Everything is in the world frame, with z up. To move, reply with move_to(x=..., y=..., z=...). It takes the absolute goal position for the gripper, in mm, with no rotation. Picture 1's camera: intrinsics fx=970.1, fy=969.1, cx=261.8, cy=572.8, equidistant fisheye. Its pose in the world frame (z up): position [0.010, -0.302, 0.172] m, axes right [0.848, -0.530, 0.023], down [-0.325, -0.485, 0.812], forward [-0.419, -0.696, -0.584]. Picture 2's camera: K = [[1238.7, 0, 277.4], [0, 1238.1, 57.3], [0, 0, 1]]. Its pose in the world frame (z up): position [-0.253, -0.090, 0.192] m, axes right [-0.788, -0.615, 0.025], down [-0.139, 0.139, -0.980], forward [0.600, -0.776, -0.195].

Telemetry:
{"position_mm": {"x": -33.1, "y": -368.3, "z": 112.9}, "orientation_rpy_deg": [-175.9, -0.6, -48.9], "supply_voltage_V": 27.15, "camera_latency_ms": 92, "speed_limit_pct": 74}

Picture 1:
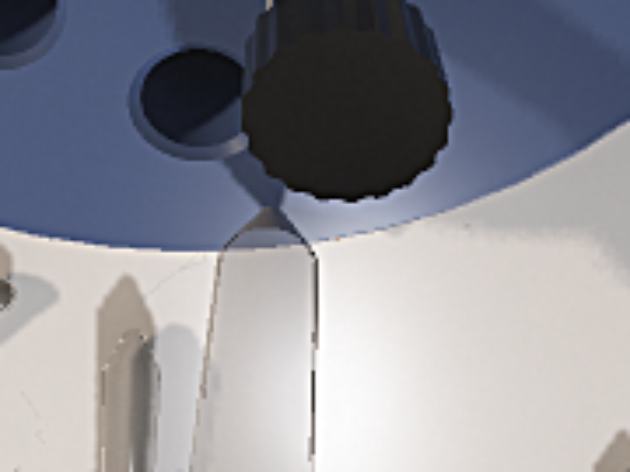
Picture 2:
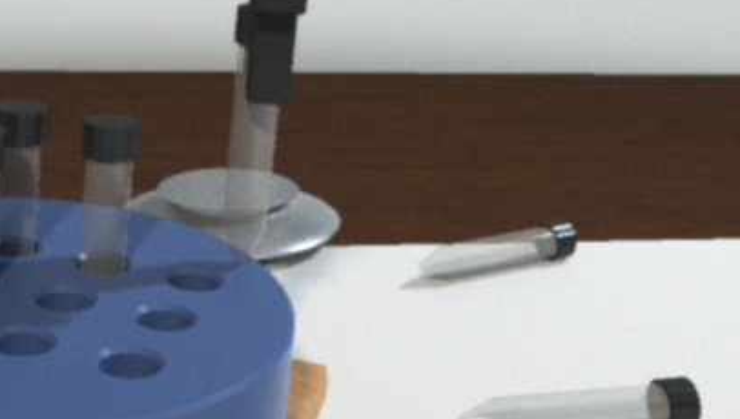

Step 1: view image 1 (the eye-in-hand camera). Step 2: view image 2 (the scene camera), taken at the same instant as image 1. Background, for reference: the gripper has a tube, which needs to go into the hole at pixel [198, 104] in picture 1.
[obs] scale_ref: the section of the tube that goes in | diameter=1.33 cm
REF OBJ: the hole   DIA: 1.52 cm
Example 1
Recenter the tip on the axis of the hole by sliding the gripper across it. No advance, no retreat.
move_to(x=-32.1, y=-348.7, z=113.6)

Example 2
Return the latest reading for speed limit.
74%

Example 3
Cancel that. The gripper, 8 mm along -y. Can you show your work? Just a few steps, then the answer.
Now at {"x": -33.1, "y": -368.3, "z": 112.9}
Move by {"x": 0.0, "y": -8.0, "z": 0.0}
x: -33.1 + 0.0 = -33.1
y: -368.3 - 8.0 = -376.3
z: 112.9 + 0.0 = 112.9
Answer: move_to(x=-33.1, y=-376.3, z=112.9)
